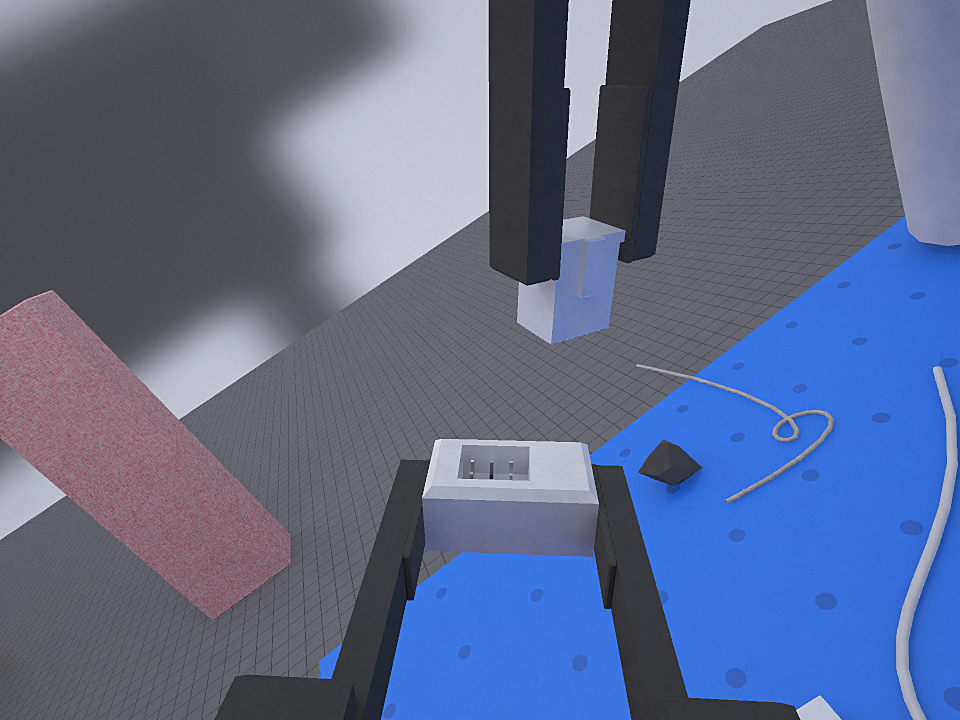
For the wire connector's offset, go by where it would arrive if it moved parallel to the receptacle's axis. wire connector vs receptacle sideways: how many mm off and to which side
12.8 mm, right
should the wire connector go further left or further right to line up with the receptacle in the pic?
further left
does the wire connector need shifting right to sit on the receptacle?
no
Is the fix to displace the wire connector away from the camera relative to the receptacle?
No
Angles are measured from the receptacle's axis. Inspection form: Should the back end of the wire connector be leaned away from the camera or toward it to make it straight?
The back end should be leaned 2° away from the camera.
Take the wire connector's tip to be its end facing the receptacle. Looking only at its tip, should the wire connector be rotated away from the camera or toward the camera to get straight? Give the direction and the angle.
Toward the camera, 2°
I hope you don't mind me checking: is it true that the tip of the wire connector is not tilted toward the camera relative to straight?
Yes
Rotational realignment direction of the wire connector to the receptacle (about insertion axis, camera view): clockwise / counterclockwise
clockwise
